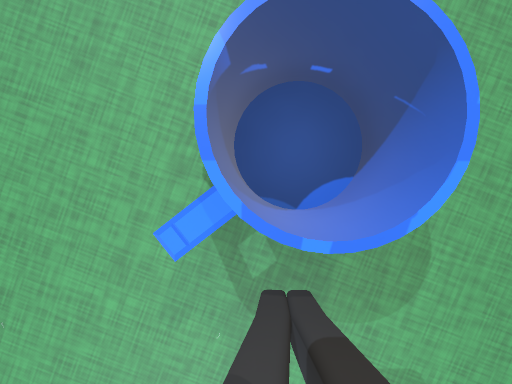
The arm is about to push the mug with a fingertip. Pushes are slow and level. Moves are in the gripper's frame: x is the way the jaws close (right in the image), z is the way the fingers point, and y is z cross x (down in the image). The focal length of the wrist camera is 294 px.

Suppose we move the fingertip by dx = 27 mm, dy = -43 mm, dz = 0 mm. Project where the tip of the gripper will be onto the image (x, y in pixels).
[356, 199]

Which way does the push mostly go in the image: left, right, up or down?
up

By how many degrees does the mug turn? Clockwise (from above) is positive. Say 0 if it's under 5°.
-18

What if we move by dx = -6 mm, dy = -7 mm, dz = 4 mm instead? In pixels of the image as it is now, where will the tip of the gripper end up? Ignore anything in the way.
[271, 285]

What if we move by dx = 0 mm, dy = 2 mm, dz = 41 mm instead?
[279, 276]

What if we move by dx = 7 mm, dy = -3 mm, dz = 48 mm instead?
[290, 263]

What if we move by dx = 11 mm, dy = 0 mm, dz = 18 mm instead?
[307, 289]

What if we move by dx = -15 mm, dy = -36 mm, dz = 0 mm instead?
[248, 216]

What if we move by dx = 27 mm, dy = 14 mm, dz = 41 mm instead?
[329, 299]

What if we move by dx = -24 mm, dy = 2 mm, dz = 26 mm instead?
[232, 286]
